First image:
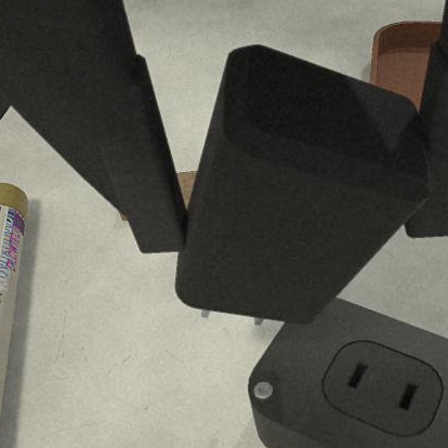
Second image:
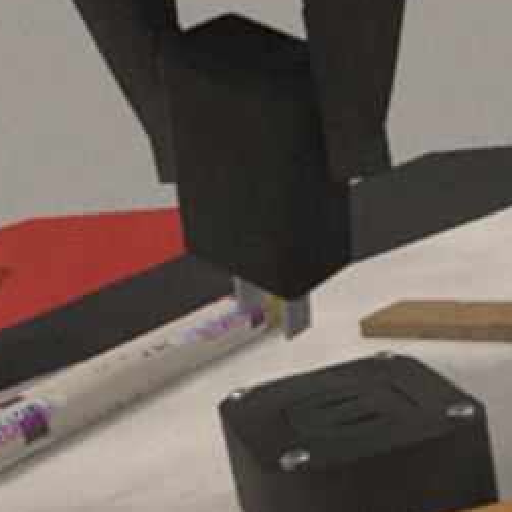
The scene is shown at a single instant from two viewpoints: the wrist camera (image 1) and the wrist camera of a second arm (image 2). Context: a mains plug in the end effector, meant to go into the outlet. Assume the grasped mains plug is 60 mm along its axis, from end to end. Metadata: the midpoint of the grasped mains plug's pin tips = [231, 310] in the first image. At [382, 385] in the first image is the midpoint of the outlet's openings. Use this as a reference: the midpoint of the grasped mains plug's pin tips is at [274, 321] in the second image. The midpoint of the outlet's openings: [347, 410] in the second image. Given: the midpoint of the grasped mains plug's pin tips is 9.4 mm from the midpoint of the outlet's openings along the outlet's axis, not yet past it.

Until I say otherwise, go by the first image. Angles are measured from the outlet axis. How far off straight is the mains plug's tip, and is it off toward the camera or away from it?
11.3°, away from the camera
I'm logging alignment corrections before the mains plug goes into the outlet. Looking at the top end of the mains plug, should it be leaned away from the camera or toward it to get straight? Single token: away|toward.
away
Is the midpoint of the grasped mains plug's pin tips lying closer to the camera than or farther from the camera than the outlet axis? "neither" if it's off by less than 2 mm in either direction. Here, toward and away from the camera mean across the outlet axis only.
farther
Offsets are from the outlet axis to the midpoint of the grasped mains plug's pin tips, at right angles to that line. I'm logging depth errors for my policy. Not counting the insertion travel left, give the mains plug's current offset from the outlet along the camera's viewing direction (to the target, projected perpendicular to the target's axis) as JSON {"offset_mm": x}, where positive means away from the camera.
{"offset_mm": 16.1}
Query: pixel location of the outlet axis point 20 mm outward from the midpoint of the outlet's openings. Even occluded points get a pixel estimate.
[394, 335]
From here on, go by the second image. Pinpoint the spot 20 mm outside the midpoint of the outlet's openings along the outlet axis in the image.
[327, 302]
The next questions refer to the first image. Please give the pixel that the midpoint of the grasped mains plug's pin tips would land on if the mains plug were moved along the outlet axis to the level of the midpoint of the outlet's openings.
[236, 333]
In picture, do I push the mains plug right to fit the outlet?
Yes
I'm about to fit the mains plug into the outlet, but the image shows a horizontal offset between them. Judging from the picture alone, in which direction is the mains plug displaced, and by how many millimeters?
Left, 35.6 mm.
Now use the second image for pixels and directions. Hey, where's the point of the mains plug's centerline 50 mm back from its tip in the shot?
[256, 100]
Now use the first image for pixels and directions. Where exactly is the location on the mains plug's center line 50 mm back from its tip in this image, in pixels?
[311, 165]
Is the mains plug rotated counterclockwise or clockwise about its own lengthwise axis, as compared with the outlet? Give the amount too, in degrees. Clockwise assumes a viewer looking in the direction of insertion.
counterclockwise, 30.8°
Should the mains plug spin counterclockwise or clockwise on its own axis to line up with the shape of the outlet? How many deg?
clockwise, 30.8°
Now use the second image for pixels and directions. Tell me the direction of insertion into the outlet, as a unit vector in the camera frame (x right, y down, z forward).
[0.13, 0.95, 0.29]
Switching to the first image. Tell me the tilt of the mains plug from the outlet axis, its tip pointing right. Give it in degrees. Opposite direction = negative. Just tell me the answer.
-22.5
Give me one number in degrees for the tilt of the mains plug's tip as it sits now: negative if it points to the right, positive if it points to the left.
+22.5°
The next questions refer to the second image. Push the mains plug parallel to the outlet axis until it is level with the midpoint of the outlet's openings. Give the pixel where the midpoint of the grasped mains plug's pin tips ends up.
[283, 364]
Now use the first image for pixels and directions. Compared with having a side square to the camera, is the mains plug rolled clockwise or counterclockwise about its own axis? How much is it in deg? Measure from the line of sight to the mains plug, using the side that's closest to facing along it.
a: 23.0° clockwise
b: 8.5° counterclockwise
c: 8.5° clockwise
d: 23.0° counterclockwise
d
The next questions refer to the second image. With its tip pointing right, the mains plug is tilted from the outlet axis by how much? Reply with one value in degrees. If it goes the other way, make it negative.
-5.9
